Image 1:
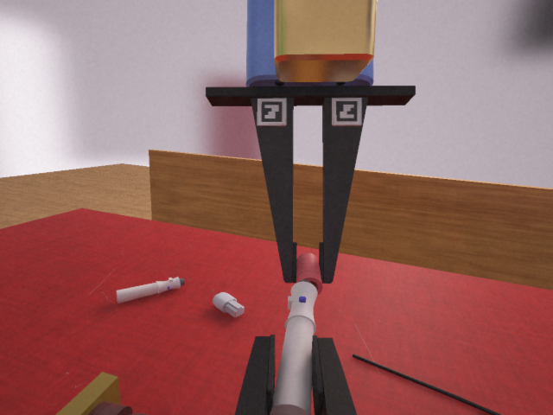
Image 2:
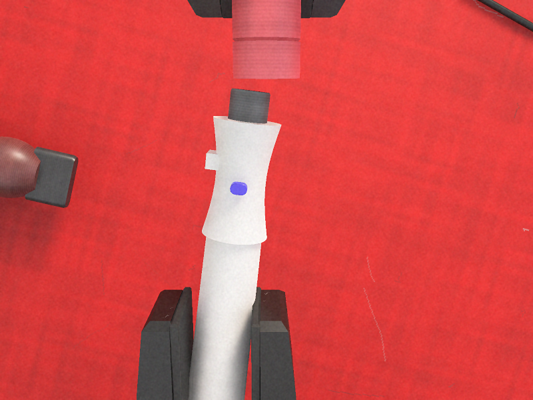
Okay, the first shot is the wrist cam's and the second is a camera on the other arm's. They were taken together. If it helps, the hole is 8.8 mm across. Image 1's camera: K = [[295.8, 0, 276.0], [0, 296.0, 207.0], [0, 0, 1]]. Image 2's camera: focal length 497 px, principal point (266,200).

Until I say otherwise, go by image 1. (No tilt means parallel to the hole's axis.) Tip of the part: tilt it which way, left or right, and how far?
7° to the left
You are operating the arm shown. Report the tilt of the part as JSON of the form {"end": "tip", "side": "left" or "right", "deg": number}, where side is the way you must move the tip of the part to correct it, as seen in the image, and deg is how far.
{"end": "tip", "side": "left", "deg": 7}
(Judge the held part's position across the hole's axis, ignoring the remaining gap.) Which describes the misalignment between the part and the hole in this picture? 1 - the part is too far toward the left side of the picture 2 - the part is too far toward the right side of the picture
1
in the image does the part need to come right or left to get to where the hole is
right
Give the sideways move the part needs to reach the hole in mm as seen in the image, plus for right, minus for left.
+2.6 mm
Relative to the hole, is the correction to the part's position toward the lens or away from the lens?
Away from the lens
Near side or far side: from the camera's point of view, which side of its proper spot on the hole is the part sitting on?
Near side
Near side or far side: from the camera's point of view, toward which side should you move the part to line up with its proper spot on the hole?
Far side
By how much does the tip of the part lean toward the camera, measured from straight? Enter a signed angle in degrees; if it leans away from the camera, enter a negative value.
-2°
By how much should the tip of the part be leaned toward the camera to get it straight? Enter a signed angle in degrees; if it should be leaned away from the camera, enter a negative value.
2°
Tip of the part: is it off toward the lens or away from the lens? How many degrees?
Away from the lens, 2°
